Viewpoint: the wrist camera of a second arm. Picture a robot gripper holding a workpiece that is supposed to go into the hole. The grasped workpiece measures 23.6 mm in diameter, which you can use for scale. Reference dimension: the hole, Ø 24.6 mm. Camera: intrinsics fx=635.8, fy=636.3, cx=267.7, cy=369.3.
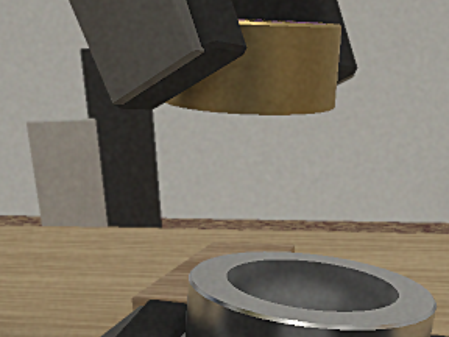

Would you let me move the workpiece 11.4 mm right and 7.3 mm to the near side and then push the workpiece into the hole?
No. Tilt the workpiece's back end 3° right and 5° to the far side, pivoting on its leading end. Then make that move, and push it straight in.
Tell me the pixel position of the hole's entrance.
[312, 282]
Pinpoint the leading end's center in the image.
[249, 102]
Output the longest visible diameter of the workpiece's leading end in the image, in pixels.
170 px
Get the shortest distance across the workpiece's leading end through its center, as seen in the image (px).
22 px
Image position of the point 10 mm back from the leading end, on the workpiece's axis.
[251, 20]
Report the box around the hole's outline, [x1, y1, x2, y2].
[226, 259, 398, 311]
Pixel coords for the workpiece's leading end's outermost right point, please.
[334, 106]
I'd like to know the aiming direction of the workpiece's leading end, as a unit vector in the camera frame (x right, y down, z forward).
[-0.04, 0.87, 0.49]
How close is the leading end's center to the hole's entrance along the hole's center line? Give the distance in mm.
22.5 mm
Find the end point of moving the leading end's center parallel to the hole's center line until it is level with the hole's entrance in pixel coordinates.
[237, 261]
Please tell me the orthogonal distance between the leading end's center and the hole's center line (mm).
13.6 mm
